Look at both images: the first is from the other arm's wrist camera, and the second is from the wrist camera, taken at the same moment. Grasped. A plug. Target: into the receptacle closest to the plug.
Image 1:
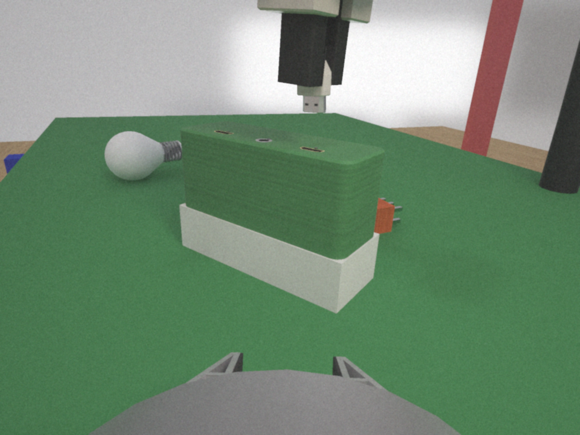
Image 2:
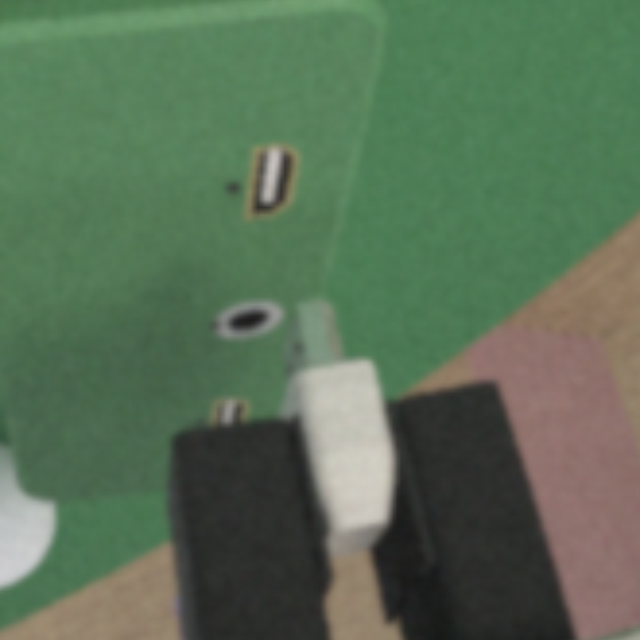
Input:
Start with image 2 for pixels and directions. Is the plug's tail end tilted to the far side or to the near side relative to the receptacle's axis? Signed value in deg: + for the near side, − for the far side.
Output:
-3
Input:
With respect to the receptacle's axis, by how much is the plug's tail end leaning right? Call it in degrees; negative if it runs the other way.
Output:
-1
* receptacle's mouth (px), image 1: (311, 149)
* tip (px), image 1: (313, 112)
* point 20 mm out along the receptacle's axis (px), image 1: (313, 115)
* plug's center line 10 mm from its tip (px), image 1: (313, 93)
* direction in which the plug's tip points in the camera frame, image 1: [0.01, 0.93, 0.36]
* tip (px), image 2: (306, 325)
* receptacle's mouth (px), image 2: (272, 181)
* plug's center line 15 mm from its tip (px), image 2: (330, 440)
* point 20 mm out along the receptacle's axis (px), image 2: (303, 313)
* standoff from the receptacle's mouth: 22 mm
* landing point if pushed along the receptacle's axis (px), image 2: (272, 181)
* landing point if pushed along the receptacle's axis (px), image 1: (311, 149)
